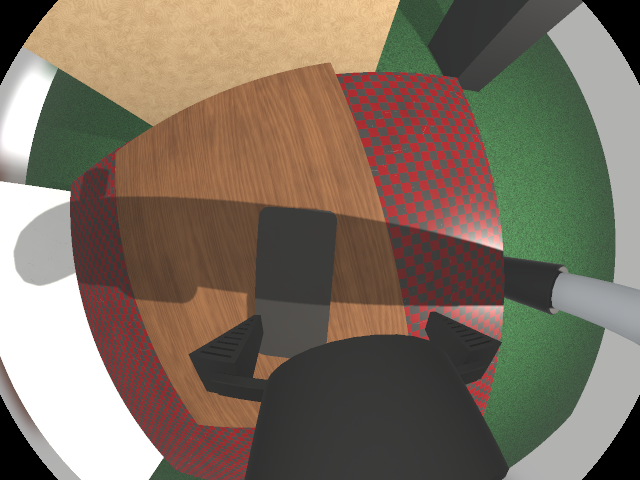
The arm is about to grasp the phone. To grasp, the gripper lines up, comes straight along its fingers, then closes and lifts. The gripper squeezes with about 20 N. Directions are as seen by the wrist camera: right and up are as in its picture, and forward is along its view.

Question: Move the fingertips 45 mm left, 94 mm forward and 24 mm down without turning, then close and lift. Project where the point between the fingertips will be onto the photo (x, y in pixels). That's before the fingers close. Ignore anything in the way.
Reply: (294, 313)

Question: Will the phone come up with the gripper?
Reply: Yes.

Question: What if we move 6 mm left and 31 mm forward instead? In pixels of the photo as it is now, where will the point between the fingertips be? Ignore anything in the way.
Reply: (335, 311)

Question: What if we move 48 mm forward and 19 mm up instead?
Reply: (341, 283)

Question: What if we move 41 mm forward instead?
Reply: (342, 307)

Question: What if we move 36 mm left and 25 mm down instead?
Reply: (293, 360)

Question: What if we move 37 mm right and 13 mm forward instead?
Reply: (398, 316)

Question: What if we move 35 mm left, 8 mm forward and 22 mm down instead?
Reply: (294, 350)

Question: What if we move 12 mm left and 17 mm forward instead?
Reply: (327, 317)

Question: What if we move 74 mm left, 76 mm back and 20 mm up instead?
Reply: (152, 341)
